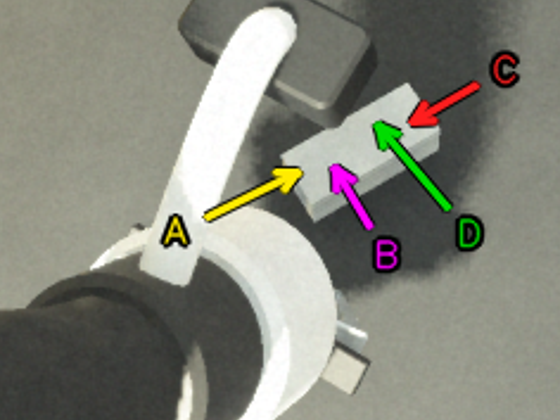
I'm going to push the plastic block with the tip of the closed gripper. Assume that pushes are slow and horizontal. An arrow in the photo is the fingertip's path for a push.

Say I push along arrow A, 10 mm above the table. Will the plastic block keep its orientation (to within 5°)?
Yes.
